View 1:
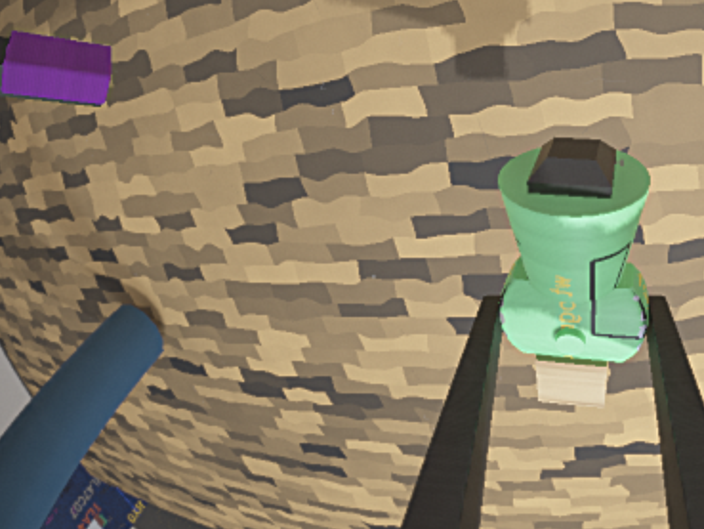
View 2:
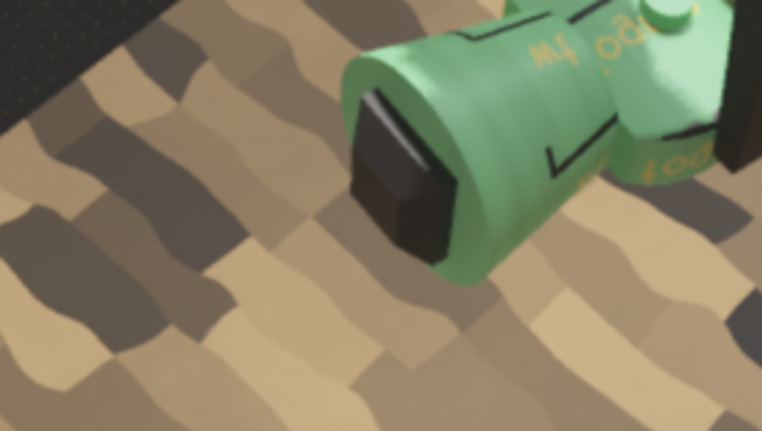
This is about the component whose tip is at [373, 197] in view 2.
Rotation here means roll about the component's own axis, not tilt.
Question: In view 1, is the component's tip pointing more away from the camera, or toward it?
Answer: toward
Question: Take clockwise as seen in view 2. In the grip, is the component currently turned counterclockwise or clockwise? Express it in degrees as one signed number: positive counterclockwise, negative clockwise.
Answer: -7
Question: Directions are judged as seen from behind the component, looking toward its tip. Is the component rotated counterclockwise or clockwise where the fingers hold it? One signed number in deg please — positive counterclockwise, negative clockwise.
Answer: 7
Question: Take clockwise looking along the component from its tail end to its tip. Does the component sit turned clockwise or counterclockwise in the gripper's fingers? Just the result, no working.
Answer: counterclockwise
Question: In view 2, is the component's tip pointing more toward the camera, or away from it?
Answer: toward
